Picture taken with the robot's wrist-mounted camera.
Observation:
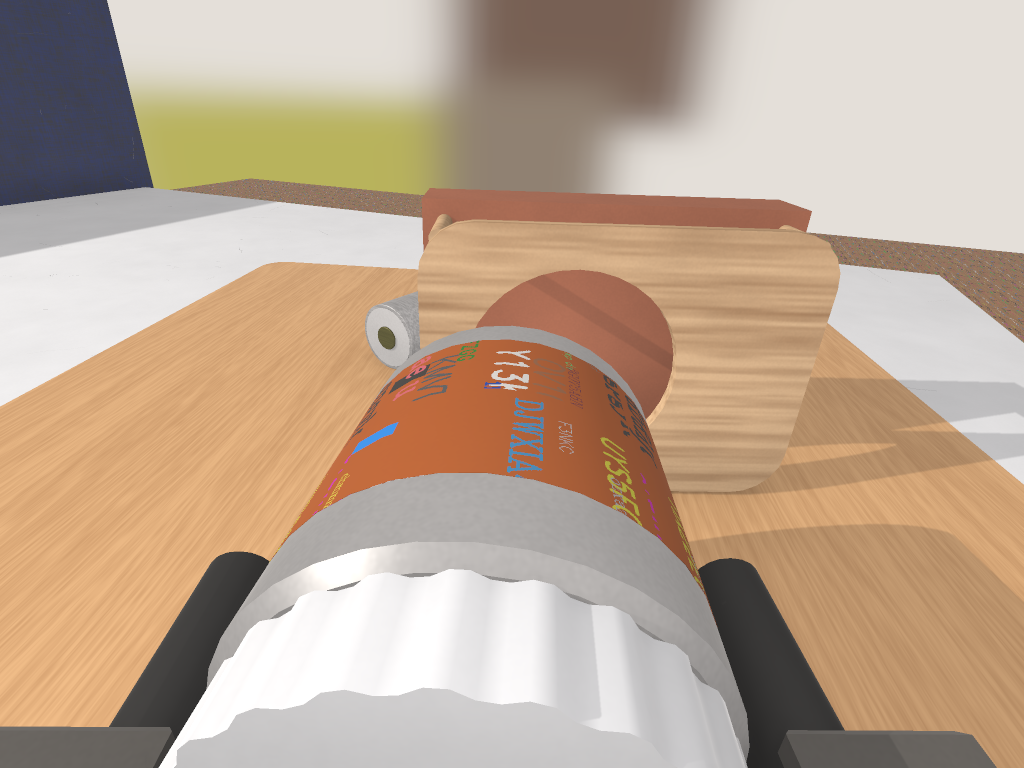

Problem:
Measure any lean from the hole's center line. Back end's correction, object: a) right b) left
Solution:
a
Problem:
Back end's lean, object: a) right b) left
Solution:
b
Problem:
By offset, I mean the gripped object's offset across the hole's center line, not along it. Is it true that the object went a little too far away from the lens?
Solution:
No
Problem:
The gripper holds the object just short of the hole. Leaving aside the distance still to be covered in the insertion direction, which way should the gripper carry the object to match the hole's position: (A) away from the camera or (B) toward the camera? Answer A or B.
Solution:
A
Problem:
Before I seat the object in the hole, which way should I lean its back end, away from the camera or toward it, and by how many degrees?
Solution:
Away from the camera, by 3.3 degrees.
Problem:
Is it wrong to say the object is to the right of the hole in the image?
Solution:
Yes
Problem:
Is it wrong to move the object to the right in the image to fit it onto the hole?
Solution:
No
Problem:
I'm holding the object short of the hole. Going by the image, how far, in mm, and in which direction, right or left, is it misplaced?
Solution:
20 mm, left
